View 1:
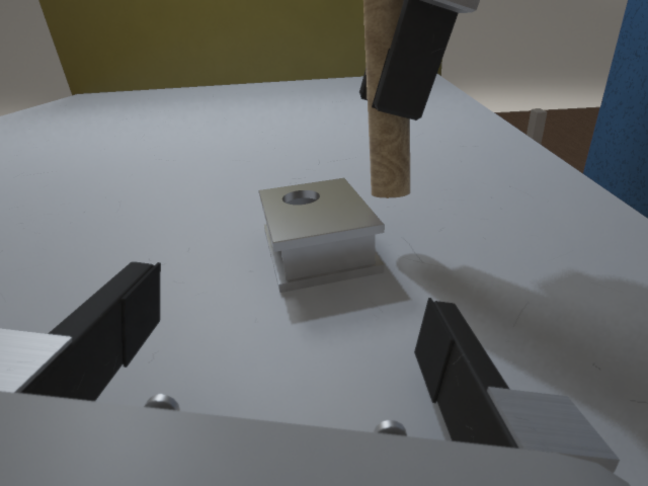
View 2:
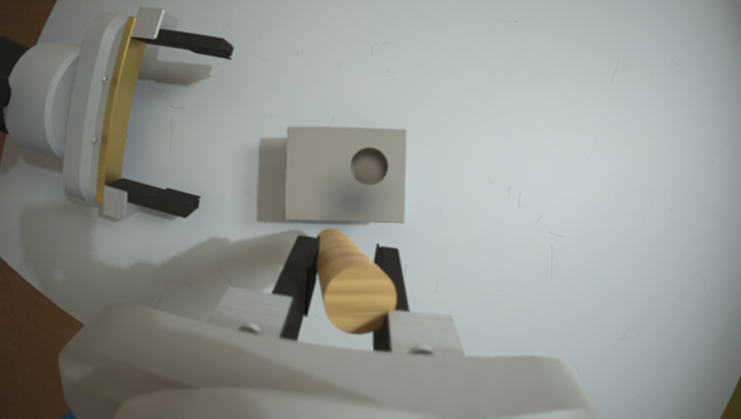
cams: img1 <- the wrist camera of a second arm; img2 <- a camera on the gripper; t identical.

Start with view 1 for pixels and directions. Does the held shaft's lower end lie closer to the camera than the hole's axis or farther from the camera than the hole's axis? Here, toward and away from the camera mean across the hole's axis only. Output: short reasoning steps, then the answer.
Leading end at (390, 193), hole at (301, 197)
Gap along the axis ≈ 2.5 mm
Pushed straight in, it lands at (390, 198)
Its miss has a component of 5.2 px closer to the camera
Scale that way ≈ 0.79 px/mm
Offset = 5.2 / 0.79 = 6.6 mm
So: closer

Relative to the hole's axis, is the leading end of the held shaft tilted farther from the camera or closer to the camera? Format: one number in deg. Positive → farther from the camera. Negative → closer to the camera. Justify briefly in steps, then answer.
If it were straight, the held shaft would be seen about 68° from end-on
It's seen about 76° from end-on
Its back end leans 76 - 68 = 8° farther from the camera, so its leading end points closer to the camera
So: -8

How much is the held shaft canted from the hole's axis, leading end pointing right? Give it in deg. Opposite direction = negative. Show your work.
Leading end at (390, 193)
50 mm back along its center line: (388, 82)
If it were straight, that would be at (392, 83)
The difference has a component of 2.3 px left
At about 2.33 px/mm, that's 2.3 / 2.33 = 1.0 mm
Its back end leans asin(1.0 / 50) = 1° that way, so its leading end points right
So: 1
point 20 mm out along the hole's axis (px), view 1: (297, 158)
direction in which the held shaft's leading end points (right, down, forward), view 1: [0.08, 0.93, 0.35]
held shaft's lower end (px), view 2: (331, 246)
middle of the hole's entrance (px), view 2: (369, 166)
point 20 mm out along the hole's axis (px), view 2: (371, 161)
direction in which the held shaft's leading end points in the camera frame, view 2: [-0.20, -0.05, 0.98]
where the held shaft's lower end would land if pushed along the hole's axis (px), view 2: (332, 246)

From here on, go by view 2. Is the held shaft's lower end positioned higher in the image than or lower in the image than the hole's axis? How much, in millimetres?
lower, 40.7 mm
